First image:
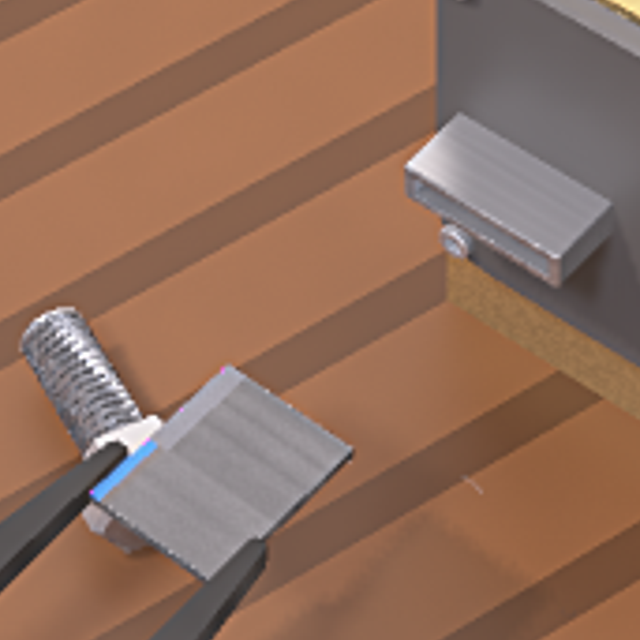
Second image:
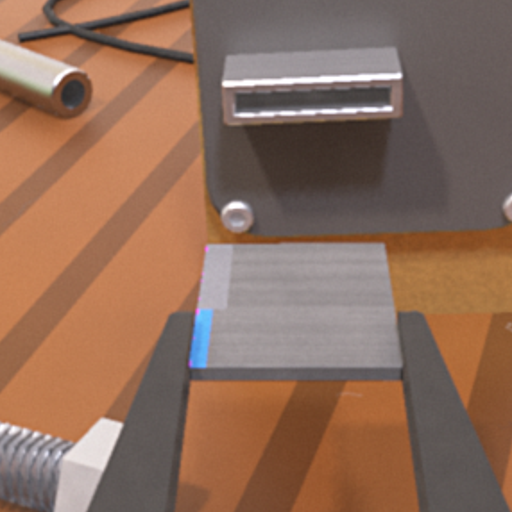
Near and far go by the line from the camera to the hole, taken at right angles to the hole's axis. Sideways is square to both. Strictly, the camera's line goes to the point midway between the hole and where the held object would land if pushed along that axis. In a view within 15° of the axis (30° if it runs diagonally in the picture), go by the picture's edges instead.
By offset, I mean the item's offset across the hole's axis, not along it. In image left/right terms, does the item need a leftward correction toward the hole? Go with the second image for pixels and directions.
No
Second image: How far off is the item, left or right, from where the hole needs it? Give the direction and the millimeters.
3.1 mm left
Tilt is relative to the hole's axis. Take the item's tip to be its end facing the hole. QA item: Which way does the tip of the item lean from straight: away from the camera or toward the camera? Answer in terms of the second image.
The tip leans 2° away from the camera.
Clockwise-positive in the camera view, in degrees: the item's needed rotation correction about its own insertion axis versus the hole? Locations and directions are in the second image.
-2°
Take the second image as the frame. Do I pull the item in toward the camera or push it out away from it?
Pull it in toward the camera, 5.2 mm.
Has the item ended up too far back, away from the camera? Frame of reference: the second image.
Yes
